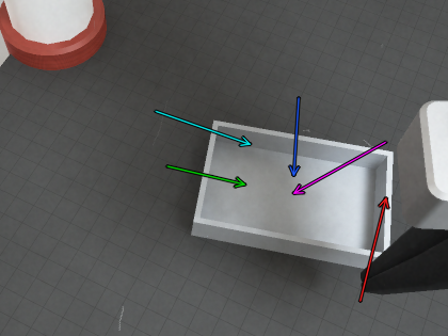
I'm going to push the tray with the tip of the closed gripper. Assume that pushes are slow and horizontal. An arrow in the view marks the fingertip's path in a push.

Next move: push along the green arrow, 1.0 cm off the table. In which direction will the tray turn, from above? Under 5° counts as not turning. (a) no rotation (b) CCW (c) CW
a
